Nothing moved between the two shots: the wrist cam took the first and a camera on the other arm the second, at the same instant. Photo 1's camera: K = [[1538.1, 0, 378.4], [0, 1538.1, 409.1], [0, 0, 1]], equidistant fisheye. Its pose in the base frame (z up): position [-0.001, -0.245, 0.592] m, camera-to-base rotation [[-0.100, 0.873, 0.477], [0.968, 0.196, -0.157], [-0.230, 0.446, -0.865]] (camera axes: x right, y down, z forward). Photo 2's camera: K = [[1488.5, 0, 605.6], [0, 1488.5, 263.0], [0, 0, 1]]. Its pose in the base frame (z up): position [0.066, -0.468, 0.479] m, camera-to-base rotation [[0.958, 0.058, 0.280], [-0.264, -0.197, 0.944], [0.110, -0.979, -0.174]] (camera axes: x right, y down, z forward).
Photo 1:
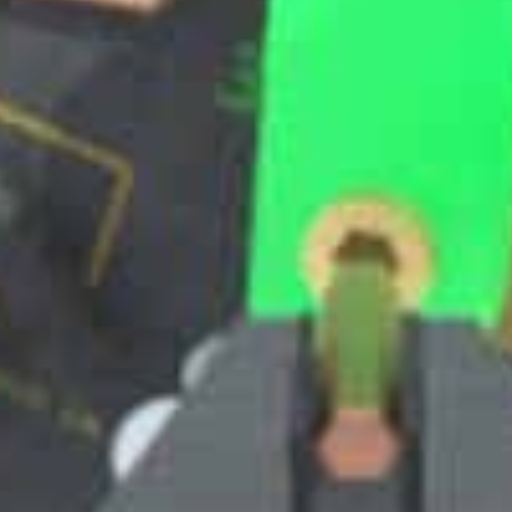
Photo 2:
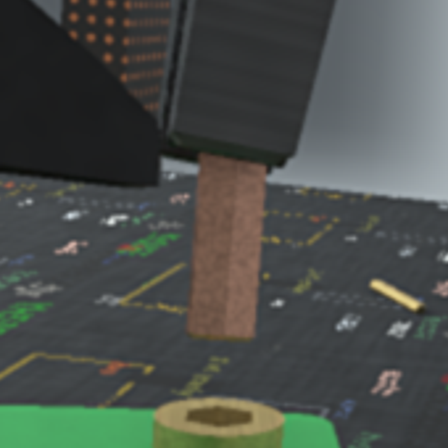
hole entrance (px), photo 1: x=366, y=262
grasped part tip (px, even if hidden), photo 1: x=362, y=289
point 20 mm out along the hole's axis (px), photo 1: x=323, y=327
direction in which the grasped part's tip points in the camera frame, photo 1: [0.00, -0.49, 0.87]
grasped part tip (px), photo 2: x=219, y=339
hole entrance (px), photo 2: x=219, y=416
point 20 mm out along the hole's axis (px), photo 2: x=230, y=262
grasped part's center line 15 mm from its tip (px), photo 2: x=228, y=222
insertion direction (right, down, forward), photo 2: [-0.11, 0.98, 0.17]
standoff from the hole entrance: 10 mm
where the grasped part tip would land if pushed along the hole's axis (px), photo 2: x=214, y=412
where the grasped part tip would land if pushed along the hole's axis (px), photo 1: x=381, y=260

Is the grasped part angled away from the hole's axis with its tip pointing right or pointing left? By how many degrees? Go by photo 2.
1° left

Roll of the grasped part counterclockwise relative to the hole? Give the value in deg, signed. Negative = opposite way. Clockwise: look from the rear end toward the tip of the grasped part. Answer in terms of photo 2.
6

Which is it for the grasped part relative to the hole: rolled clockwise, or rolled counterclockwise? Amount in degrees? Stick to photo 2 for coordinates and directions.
6° counterclockwise

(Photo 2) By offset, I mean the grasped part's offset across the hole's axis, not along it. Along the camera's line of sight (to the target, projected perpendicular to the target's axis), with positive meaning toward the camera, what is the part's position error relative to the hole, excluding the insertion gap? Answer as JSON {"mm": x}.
{"mm": -2}

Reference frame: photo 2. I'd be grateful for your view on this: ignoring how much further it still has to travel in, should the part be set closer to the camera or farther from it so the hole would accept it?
closer

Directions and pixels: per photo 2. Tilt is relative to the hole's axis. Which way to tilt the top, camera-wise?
Toward the camera.

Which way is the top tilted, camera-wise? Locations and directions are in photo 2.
Away from the camera.
